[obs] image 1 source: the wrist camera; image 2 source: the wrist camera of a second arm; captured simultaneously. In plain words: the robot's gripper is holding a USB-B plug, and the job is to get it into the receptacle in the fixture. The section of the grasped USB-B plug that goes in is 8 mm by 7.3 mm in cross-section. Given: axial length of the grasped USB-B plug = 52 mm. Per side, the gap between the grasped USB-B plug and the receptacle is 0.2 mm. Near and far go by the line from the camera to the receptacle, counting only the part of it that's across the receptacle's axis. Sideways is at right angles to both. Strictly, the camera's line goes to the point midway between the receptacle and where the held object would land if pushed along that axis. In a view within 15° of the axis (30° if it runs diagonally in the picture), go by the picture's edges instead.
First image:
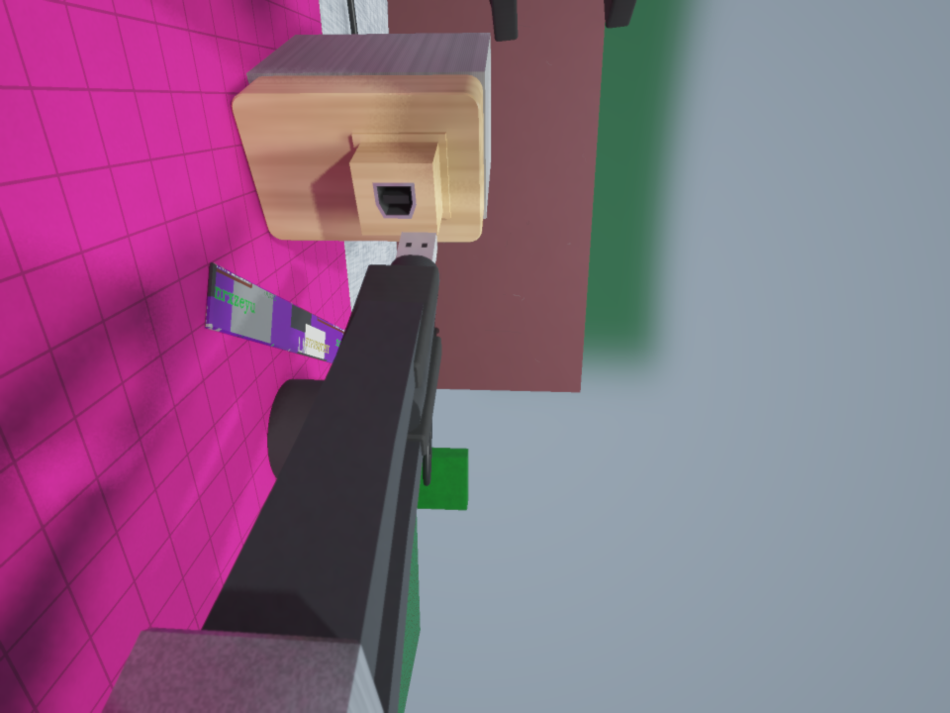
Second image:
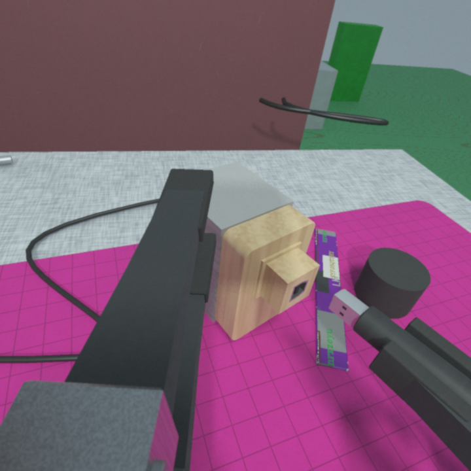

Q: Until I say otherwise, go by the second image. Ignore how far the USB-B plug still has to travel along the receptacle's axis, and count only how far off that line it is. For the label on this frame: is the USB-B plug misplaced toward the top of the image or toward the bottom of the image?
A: Top
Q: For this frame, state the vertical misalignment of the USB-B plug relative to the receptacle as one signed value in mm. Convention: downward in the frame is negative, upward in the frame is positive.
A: +8.0 mm
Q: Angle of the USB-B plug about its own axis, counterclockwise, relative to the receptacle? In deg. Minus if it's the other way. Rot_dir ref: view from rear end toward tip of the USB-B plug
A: -2
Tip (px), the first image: [420, 245]
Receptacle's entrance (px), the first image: [395, 200]
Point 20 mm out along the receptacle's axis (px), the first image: [381, 242]
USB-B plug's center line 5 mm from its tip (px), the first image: [417, 257]
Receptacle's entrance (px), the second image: [299, 290]
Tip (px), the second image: [336, 297]
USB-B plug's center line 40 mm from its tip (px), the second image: [435, 376]
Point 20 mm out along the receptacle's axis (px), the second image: [335, 323]
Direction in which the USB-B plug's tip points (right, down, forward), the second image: [-0.62, -0.53, 0.58]
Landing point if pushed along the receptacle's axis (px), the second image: [309, 274]
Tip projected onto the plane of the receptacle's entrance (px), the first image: [427, 215]
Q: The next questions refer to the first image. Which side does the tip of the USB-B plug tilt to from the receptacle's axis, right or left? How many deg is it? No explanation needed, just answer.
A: Left, 2°
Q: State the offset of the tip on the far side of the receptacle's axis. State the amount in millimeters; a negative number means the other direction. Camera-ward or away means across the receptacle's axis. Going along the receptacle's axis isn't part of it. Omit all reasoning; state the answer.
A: +0.9
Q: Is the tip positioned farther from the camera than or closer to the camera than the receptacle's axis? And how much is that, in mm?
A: Farther, 0.9 mm
